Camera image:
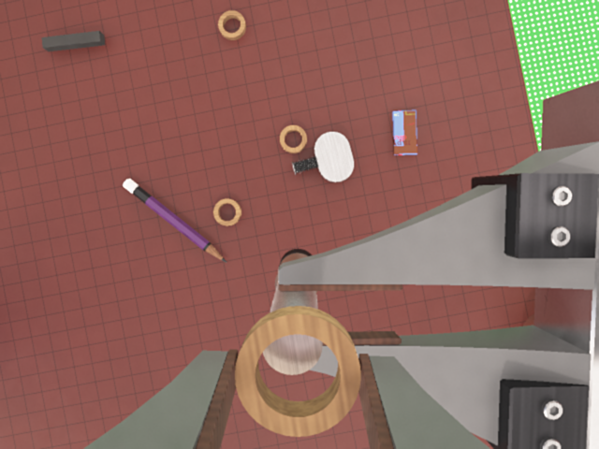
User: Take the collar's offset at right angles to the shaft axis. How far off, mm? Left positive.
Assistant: -1.2 mm
